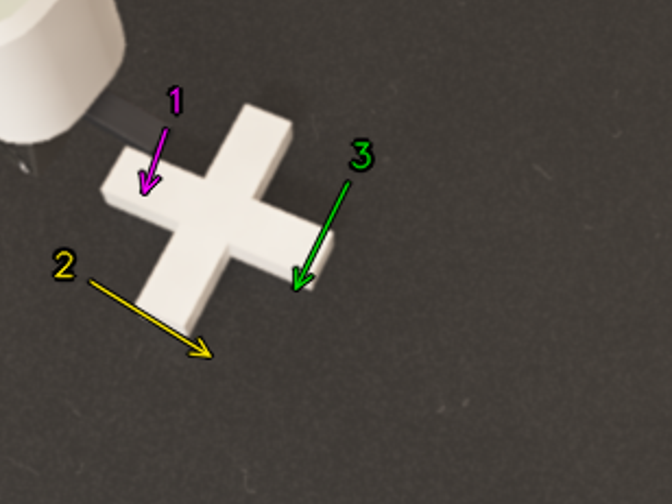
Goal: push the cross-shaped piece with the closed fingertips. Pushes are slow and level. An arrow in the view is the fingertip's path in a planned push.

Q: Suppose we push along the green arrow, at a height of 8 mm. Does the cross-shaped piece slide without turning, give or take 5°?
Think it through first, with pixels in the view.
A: The push goes from [348, 182] to [296, 288].
In the view, it goes mostly down.
The center of mass is at [217, 217].
The push's line passes right of the center of mass.
Pushing down, right of the center of mass, turns it clockwise.
Answer: No
